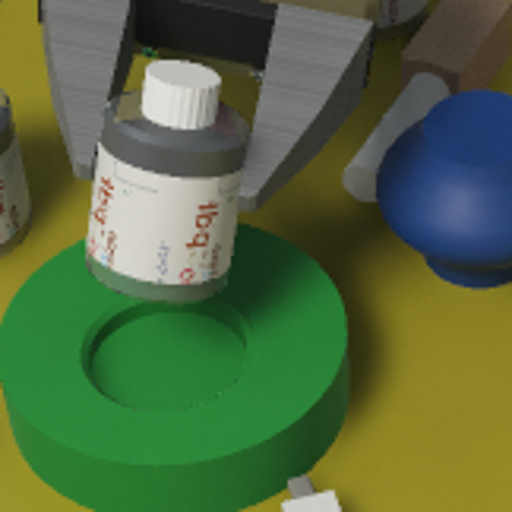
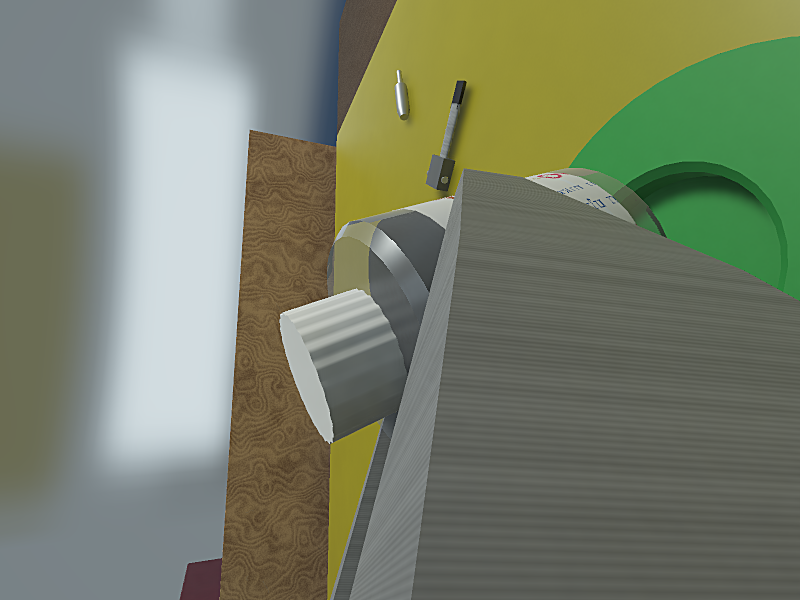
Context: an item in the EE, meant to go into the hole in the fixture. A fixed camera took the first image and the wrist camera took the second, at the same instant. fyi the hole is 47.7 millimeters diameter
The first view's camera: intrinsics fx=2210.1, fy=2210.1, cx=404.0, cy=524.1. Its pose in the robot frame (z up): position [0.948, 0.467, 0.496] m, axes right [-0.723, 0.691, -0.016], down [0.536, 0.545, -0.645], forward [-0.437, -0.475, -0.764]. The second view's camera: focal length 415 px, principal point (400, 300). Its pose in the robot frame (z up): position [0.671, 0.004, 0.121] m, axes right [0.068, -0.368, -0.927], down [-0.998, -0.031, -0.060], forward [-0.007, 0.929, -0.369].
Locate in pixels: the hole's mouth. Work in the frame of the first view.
(166, 348)
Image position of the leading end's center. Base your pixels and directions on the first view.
(155, 274)
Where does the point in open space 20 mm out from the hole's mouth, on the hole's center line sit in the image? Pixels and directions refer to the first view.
(160, 300)
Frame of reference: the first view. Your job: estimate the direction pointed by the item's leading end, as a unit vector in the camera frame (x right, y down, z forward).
[-0.18, 0.84, 0.51]
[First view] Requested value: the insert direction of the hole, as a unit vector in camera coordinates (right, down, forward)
[0.02, 0.65, 0.76]
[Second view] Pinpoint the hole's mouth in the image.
(657, 270)
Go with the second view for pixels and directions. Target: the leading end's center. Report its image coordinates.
(578, 266)
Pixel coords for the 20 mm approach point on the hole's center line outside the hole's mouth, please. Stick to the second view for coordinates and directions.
(595, 263)
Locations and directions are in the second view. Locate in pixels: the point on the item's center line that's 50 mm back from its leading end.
(373, 350)
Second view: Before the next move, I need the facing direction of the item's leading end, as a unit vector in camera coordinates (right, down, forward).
[0.85, -0.31, 0.43]
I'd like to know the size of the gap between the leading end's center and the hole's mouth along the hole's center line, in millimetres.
27.4 mm
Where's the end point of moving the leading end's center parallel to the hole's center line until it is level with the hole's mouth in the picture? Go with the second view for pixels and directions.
(667, 277)
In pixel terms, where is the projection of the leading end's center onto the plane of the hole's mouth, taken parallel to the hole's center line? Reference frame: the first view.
(165, 341)
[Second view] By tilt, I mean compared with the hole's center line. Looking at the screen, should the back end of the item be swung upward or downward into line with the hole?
upward
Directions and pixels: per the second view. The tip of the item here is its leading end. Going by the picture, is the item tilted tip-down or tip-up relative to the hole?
tip-up
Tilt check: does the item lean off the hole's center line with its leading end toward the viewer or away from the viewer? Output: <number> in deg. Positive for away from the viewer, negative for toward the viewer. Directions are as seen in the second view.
8.6
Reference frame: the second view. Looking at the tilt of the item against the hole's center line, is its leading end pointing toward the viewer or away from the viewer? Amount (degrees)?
Away, 8.6 deg
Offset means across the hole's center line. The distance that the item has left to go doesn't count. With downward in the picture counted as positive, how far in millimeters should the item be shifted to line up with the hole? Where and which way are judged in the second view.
-1.2 mm
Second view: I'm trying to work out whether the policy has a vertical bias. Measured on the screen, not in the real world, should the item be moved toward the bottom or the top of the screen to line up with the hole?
Top
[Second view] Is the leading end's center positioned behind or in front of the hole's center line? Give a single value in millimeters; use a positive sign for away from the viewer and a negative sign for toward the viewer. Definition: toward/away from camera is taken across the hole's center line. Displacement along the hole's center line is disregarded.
-2.9
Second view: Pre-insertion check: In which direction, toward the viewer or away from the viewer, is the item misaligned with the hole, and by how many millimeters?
Toward the viewer, 2.9 mm
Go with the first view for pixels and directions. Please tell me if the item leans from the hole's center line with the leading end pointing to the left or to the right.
Left
